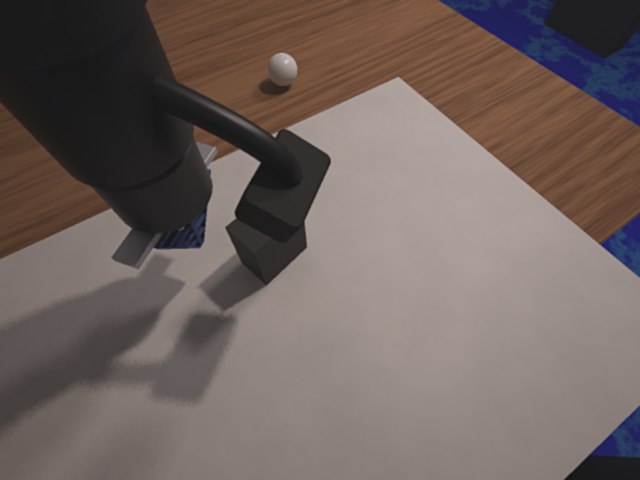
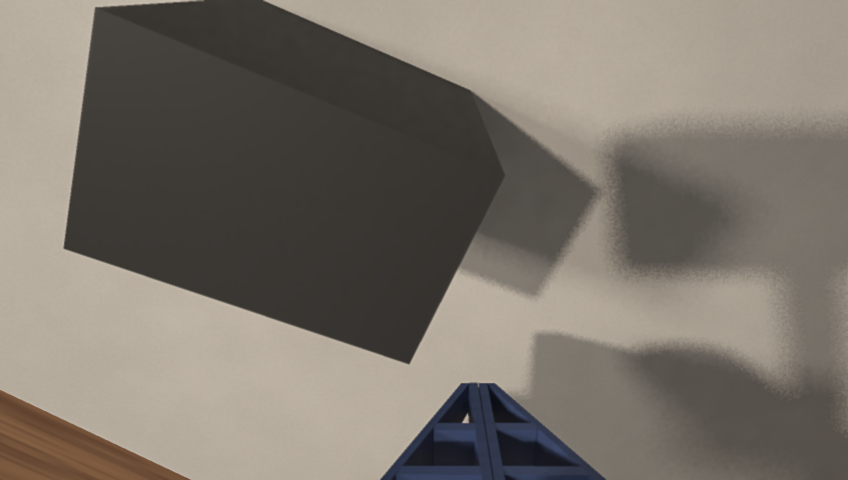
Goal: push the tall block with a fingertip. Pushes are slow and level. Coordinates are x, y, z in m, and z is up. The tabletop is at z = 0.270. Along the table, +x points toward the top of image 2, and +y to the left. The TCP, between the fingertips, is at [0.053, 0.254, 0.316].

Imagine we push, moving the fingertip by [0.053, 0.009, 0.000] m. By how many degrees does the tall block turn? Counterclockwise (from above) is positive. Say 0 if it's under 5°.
44

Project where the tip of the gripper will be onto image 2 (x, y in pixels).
[435, 142]

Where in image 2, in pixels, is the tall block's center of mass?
[319, 149]

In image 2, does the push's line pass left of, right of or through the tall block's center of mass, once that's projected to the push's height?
Right of it
